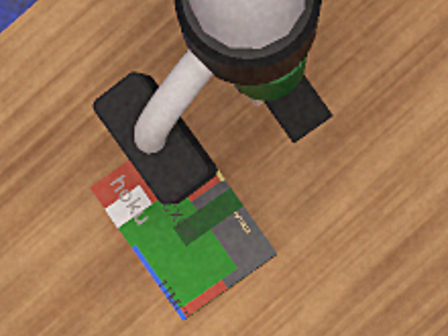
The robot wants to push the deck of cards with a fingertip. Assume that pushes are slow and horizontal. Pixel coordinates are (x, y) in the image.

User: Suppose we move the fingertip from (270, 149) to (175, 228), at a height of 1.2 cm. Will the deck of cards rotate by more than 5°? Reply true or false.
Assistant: false
